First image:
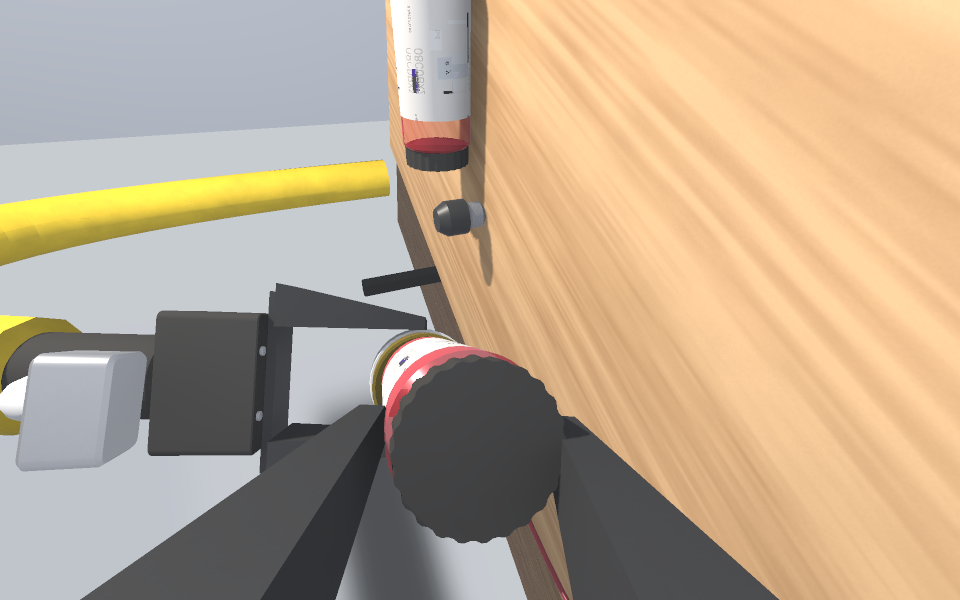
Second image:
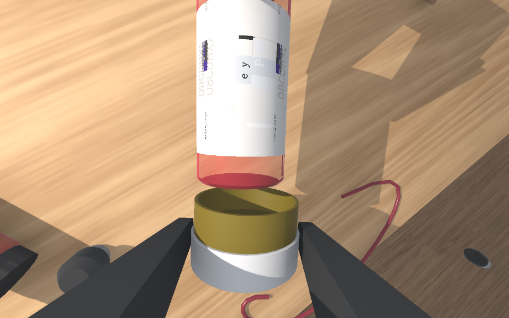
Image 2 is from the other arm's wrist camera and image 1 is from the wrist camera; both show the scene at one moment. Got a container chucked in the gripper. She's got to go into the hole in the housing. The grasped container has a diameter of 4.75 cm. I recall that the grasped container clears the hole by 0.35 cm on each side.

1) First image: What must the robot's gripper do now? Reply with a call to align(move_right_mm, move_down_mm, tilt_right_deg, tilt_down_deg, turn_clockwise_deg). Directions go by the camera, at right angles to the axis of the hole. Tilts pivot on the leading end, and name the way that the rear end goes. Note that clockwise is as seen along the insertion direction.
align(0.3, 4.0, 0, 1, 0)
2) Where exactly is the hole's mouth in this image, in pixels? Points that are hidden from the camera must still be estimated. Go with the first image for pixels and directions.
(426, 386)
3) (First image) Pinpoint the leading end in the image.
(428, 382)
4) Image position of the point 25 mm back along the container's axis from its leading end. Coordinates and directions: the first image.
(434, 390)
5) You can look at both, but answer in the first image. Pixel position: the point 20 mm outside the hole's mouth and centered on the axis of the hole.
(431, 393)
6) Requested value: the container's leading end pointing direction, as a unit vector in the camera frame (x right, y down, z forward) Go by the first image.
[-0.24, 0.05, 0.97]
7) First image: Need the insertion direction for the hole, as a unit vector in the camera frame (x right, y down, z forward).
[-0.25, 0.03, 0.97]
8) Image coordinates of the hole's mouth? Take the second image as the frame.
(247, 197)
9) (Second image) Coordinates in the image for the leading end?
(240, 179)
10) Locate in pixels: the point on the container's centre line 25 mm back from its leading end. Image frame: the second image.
(241, 134)
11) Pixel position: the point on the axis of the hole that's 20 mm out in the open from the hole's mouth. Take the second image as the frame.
(248, 162)
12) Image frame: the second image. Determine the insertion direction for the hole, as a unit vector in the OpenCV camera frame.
[-0.05, 0.99, 0.10]
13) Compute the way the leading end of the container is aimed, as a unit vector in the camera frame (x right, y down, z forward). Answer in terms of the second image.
[-0.03, 0.99, 0.11]
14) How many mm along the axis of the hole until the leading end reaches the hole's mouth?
10 mm
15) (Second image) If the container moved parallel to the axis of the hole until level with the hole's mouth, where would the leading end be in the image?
(239, 197)
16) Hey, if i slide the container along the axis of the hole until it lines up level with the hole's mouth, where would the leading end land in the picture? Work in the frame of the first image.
(426, 378)
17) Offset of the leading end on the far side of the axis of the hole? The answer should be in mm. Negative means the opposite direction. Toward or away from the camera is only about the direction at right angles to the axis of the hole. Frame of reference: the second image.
0
